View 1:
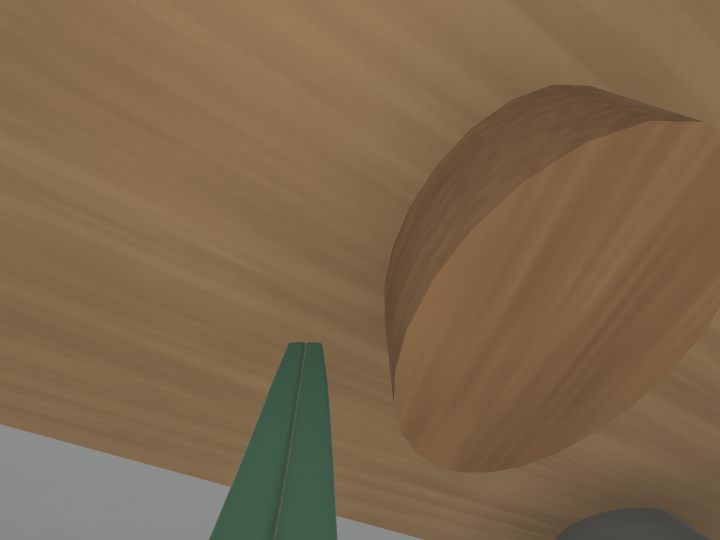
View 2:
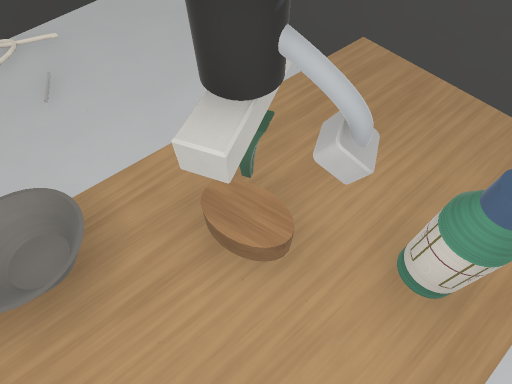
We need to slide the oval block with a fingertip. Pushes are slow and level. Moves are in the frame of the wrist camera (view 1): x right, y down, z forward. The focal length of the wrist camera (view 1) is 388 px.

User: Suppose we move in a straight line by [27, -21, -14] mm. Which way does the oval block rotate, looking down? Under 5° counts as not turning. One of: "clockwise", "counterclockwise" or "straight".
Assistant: clockwise

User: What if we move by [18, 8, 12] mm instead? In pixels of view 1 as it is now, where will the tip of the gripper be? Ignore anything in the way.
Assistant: [378, 372]
